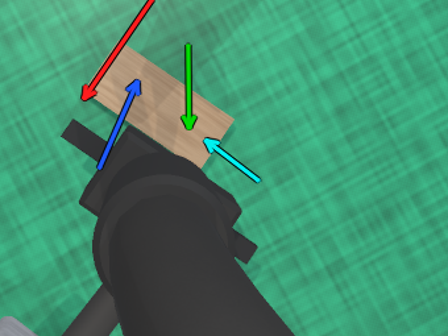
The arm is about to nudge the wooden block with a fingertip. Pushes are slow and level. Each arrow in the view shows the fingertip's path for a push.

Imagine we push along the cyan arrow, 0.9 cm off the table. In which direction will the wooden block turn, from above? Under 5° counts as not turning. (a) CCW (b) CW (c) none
c

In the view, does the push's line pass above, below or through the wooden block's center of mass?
Through it

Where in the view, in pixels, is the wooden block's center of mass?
(158, 104)

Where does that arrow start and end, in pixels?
From (258, 180) to (206, 140)
